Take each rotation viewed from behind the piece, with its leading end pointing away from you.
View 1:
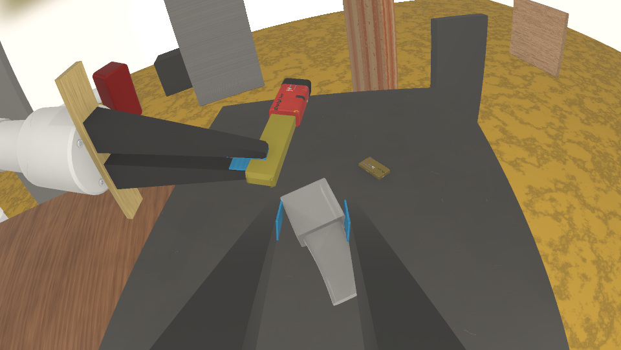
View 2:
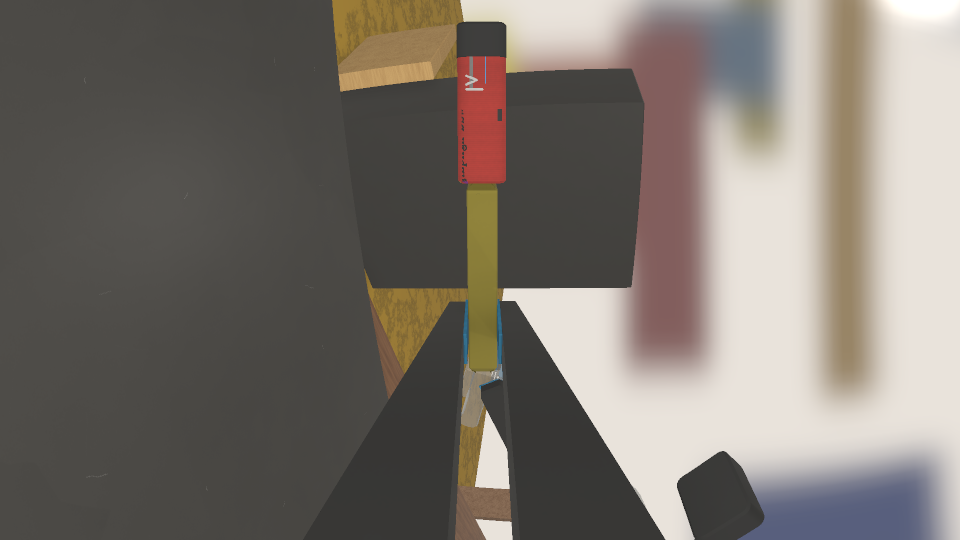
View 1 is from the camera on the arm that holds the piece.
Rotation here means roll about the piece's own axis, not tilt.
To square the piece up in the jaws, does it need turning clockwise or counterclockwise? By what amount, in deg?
Clockwise, 9°
